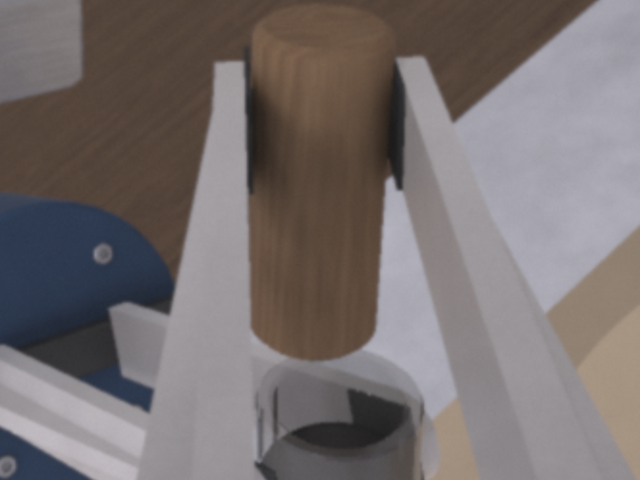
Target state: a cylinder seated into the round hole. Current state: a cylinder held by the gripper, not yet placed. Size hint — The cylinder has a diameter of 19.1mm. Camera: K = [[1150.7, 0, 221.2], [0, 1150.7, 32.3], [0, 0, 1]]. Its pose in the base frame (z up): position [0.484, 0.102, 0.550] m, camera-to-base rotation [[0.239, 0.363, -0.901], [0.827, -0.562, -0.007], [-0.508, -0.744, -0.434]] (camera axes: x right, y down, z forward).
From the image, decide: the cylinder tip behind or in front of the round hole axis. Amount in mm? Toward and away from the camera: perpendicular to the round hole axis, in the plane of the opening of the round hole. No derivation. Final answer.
Behind, 3 mm
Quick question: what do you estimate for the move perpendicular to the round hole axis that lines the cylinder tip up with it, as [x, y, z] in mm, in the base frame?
[4.0, 2.6, -1.5]
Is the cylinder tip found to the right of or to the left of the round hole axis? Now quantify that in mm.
Left, 4 mm
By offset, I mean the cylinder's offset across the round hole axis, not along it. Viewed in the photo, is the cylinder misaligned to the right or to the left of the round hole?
Left
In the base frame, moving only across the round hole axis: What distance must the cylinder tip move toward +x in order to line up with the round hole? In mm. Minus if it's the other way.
4
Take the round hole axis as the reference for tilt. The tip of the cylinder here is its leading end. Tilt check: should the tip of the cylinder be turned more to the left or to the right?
right
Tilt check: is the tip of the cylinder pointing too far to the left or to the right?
left
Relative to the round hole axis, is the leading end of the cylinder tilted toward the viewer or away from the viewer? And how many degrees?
Toward, 1 degree
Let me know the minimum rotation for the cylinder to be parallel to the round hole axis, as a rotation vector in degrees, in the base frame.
[2, 0, 0]
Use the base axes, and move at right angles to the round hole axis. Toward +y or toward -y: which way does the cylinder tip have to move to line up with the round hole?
+y
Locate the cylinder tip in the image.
[311, 326]
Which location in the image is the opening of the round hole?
[339, 398]
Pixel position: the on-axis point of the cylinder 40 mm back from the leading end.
[322, 81]
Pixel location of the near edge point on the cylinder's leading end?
[311, 361]
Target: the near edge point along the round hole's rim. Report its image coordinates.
[339, 446]
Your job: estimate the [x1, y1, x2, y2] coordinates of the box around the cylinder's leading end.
[257, 294, 366, 361]
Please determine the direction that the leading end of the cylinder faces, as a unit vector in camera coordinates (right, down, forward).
[-0.01, 0.93, 0.37]
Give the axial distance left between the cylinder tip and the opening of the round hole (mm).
11 mm
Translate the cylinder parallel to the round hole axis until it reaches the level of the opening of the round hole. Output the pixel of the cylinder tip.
[311, 385]
